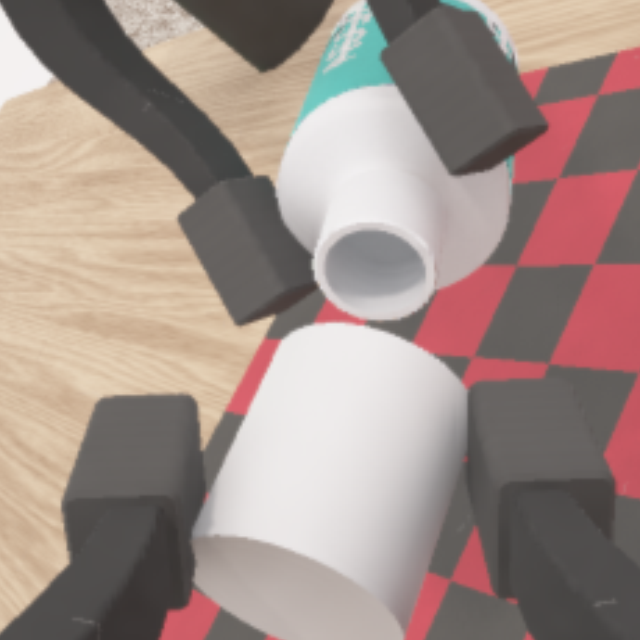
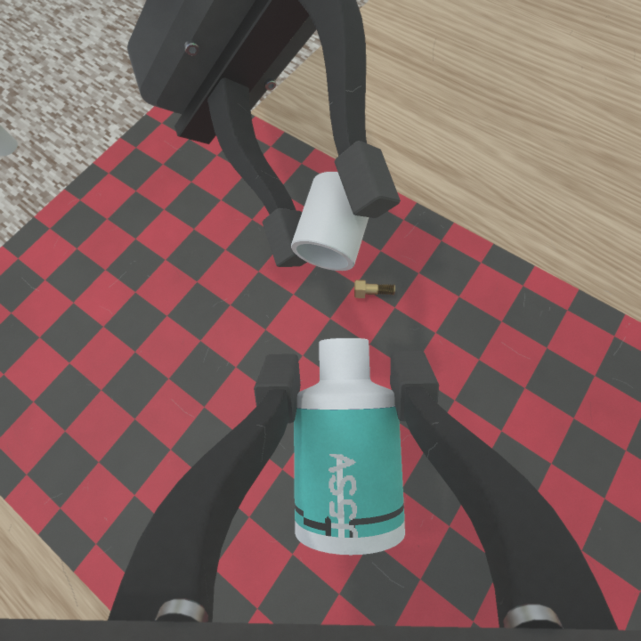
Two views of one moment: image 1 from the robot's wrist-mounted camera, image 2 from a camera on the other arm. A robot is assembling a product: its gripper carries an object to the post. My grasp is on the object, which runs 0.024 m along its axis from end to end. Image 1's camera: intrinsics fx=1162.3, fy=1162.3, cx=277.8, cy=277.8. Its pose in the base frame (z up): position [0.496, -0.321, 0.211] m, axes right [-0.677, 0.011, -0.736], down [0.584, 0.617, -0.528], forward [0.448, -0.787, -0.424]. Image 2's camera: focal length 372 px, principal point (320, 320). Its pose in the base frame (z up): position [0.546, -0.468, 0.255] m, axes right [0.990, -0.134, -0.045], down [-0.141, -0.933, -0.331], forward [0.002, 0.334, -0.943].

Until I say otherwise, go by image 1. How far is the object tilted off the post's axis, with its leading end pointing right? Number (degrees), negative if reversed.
8.6
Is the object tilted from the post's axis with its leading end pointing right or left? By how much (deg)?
right, 8.6 deg
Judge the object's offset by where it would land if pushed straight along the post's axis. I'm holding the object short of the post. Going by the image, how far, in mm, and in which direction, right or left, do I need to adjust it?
2.8 mm, left
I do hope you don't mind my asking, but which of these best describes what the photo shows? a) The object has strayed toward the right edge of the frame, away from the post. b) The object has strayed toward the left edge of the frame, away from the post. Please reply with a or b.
a
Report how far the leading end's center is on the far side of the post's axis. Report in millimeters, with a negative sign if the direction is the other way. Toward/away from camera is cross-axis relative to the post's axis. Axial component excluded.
-5.6
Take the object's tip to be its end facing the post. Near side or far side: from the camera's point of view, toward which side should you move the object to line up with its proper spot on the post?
Far side
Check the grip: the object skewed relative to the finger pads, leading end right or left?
right
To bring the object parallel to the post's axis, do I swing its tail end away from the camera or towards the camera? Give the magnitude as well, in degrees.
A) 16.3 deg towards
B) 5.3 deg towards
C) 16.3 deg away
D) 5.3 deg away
A
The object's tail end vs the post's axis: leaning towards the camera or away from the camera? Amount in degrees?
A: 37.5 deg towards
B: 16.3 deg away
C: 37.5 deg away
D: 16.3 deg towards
B
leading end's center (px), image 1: (374, 389)
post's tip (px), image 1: (374, 272)
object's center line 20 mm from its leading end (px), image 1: (306, 559)
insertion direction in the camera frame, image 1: [0.20, -0.58, 0.79]
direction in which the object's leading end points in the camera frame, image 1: [0.37, -0.74, 0.57]
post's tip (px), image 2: (343, 340)
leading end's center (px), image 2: (322, 256)
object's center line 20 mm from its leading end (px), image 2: (339, 203)
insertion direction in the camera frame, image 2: [0.02, 0.99, -0.16]
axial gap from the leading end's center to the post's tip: 27.6 mm
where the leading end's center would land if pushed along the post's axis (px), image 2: (324, 340)
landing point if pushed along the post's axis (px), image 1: (404, 240)
